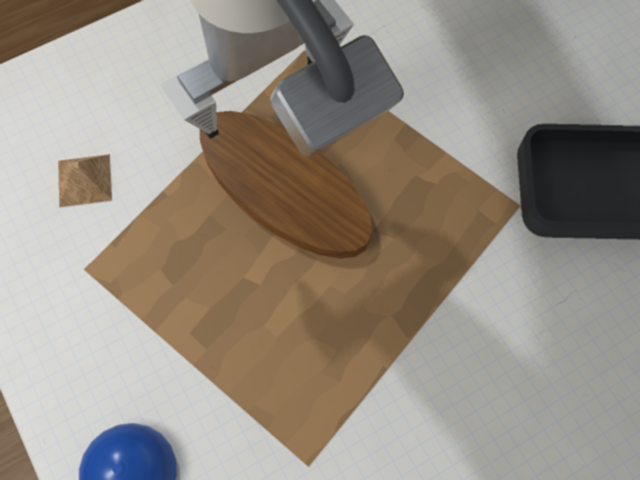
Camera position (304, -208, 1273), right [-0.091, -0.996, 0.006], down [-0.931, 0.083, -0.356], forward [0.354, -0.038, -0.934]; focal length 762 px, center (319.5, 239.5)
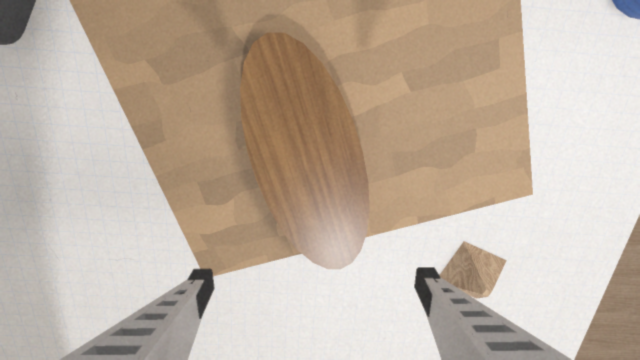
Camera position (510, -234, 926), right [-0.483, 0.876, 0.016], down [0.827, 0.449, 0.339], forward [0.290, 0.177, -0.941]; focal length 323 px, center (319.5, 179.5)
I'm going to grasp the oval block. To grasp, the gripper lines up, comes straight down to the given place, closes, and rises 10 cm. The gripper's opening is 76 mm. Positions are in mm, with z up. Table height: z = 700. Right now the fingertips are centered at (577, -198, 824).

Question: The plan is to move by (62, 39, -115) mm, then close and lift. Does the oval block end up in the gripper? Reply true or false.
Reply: false

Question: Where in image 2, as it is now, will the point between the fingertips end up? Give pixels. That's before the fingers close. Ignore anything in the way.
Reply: (319, 265)
